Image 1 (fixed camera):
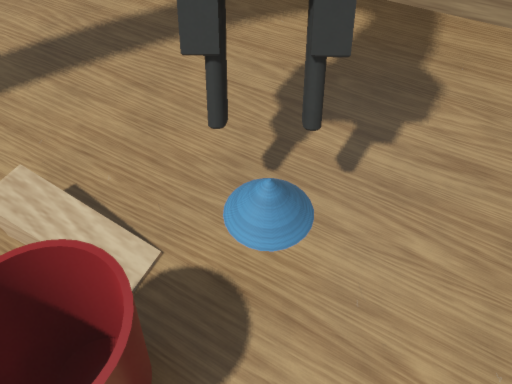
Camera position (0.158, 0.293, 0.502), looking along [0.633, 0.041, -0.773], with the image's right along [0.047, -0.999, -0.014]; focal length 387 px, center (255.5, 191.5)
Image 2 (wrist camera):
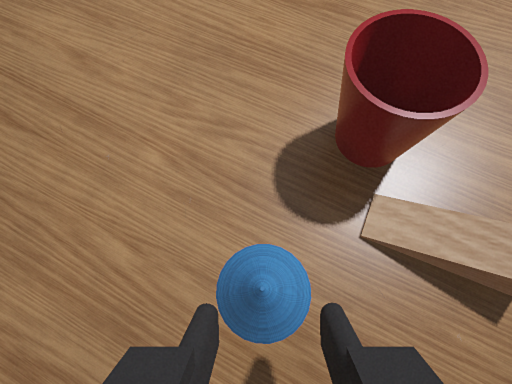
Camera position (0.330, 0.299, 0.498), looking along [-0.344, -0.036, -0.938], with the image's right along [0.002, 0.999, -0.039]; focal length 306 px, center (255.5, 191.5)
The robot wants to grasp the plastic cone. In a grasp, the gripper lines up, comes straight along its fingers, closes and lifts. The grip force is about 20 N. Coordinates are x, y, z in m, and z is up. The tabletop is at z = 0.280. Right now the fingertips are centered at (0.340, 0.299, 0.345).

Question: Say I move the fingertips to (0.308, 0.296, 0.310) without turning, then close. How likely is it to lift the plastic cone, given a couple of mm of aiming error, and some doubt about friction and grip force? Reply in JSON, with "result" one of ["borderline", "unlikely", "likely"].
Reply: {"result": "unlikely"}

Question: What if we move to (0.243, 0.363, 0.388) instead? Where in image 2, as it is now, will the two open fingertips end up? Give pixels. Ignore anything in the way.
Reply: (361, 88) and (470, 85)

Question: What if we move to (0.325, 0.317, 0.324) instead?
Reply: (259, 295) and (345, 294)

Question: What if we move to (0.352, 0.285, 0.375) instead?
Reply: (167, 370) and (297, 370)

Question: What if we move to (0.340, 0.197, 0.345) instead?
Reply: (5, 326) and (100, 326)

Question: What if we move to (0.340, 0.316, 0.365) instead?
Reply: (254, 330) and (371, 330)

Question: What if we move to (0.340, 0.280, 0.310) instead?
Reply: (196, 322) and (277, 322)

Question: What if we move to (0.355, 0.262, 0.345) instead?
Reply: (135, 365) and (237, 365)
